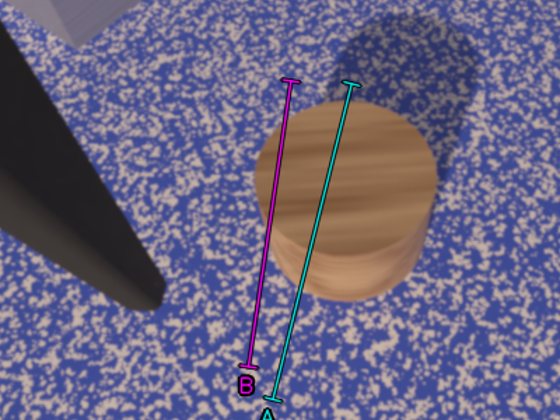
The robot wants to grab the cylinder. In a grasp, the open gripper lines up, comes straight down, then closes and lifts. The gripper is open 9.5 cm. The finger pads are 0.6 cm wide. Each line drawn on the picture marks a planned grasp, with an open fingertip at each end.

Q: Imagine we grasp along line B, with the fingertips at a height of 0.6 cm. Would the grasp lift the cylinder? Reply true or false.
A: false
